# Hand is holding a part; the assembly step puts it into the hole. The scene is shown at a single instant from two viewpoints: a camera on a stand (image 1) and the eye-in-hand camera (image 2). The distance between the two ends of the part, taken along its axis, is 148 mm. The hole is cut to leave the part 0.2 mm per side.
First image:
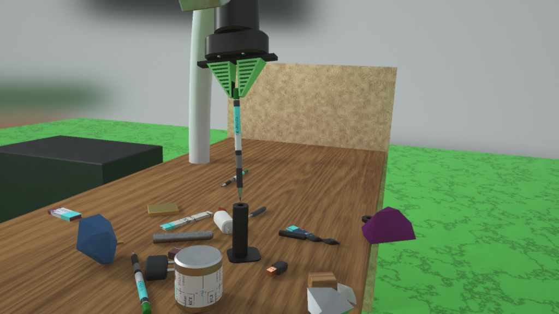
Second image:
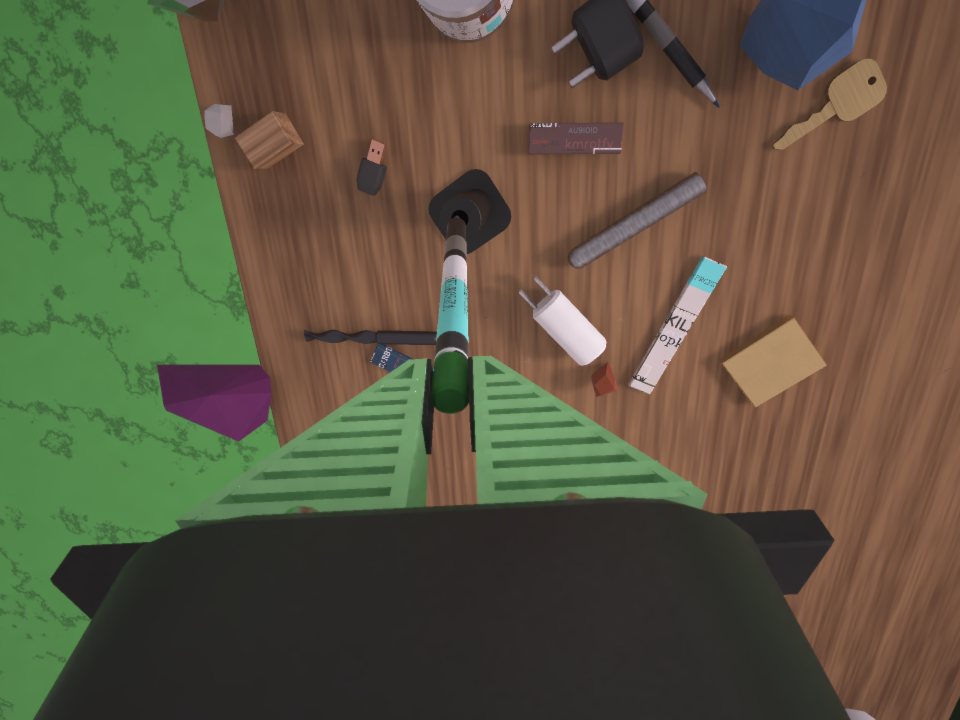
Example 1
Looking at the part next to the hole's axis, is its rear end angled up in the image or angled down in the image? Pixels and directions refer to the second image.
down
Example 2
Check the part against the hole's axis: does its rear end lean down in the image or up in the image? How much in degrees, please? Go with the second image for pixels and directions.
down, 9°
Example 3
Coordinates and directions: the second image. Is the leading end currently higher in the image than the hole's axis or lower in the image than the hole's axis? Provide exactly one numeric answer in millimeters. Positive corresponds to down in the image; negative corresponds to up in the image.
-2
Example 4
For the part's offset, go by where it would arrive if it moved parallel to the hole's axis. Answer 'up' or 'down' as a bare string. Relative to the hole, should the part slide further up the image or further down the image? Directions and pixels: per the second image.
down
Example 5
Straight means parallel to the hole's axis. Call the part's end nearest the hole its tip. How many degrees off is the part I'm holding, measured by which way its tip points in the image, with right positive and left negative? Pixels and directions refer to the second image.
-8°
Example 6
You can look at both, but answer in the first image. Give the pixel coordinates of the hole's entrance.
[240, 205]
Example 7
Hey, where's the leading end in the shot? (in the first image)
[240, 200]
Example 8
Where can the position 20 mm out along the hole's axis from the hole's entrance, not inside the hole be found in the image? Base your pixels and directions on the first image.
[240, 190]
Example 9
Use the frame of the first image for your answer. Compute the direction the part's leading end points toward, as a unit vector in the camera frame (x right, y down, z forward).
[0.03, 1.00, 0.03]
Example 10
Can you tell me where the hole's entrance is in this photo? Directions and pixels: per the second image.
[459, 219]
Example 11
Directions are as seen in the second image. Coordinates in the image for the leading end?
[456, 216]
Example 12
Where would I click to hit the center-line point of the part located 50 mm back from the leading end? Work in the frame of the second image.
[455, 250]
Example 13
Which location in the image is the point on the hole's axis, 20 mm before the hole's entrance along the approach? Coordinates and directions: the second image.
[453, 224]
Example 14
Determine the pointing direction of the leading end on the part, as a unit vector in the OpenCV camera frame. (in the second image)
[-0.03, -0.52, 0.85]
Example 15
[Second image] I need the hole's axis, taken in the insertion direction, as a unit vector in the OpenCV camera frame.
[0.11, -0.38, 0.92]
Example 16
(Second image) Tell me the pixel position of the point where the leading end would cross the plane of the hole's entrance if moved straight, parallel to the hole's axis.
[458, 214]
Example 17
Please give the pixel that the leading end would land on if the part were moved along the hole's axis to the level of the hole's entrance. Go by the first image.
[240, 205]
